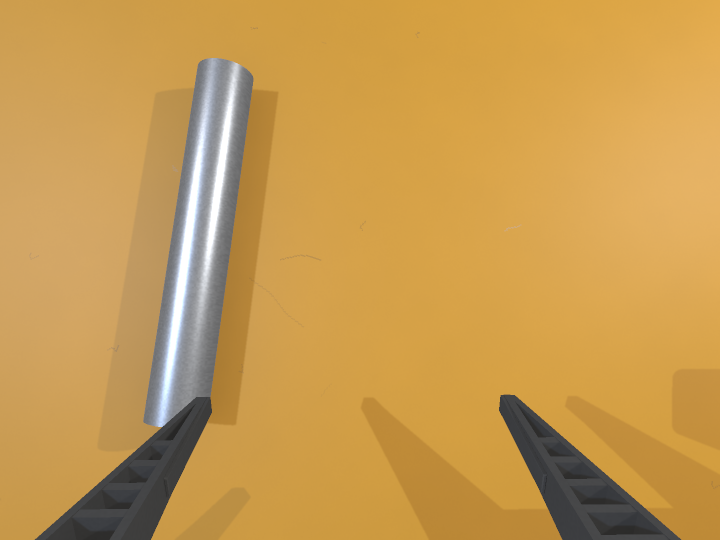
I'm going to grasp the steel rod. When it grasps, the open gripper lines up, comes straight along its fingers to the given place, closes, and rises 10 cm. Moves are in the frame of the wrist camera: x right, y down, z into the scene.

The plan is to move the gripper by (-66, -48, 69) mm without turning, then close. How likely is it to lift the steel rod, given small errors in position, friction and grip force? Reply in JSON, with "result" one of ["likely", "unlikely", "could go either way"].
{"result": "likely"}

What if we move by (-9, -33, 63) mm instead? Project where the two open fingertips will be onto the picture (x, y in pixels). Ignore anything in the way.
(239, 278) and (432, 277)

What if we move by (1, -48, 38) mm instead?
(248, 237) and (470, 236)

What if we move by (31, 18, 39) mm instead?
(333, 422) and (554, 421)

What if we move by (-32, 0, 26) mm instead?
(139, 382) and (380, 380)
